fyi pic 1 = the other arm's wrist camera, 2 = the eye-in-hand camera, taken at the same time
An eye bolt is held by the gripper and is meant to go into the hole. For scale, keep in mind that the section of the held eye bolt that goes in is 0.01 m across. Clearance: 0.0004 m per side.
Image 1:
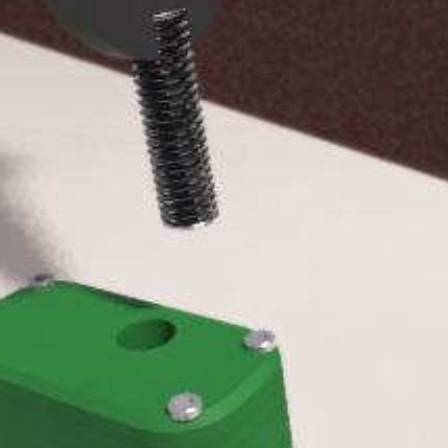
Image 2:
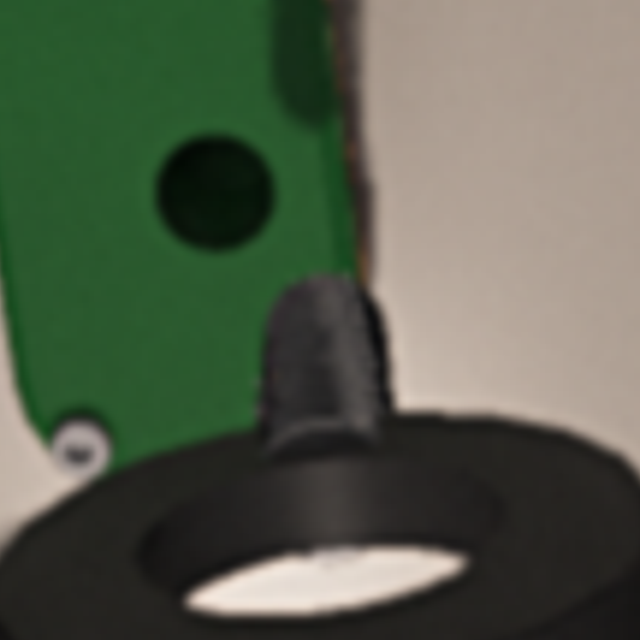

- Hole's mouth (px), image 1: (146, 334)
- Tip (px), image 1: (190, 218)
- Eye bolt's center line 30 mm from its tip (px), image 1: (157, 34)
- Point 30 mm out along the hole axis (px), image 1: (110, 174)
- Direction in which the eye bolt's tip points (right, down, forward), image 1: [0.11, 0.82, 0.56]
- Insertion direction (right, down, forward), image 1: [0.11, 0.82, 0.56]
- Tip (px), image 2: (326, 332)
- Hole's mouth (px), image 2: (214, 193)
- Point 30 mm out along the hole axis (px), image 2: (194, 291)
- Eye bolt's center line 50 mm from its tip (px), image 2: (326, 605)
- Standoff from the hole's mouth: 19.7 mm
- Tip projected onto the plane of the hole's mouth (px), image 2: (326, 263)
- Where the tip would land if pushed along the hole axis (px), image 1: (208, 319)
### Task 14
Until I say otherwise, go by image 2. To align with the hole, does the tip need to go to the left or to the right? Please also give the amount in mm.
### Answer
Left, 9.6 mm
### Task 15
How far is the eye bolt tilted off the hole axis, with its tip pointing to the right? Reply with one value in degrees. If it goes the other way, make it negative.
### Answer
0
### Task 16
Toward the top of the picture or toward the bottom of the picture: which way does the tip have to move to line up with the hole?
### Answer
Up
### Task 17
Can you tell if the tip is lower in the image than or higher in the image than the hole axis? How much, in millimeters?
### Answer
Lower, 6.3 mm
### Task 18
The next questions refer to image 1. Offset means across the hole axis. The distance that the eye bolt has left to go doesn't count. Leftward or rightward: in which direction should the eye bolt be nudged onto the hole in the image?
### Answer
Leftward
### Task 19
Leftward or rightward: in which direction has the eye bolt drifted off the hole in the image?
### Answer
Rightward
